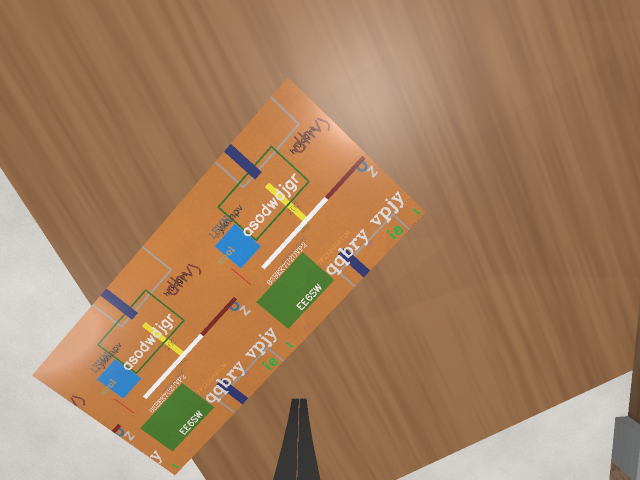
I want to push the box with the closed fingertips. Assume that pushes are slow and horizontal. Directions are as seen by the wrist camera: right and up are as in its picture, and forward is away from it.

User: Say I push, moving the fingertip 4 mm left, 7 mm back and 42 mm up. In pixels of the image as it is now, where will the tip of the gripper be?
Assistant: (287, 289)

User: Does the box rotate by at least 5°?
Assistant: Yes
